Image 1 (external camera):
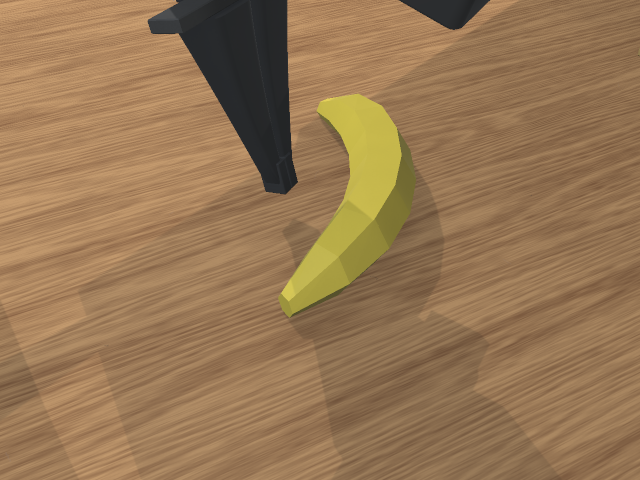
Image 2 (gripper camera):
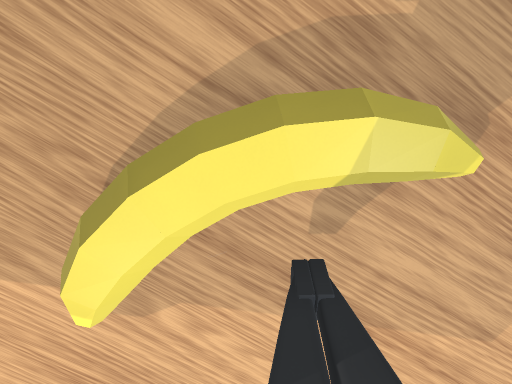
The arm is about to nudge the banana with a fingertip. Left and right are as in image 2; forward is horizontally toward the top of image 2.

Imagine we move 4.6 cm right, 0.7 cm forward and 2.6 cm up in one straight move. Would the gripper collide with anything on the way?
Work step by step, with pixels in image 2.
Path of the gripper's tip: (306, 270) to (473, 297)
Height above the table: 1.5 cm to 4.2 cm
Nothing is in the way.
Answer: No
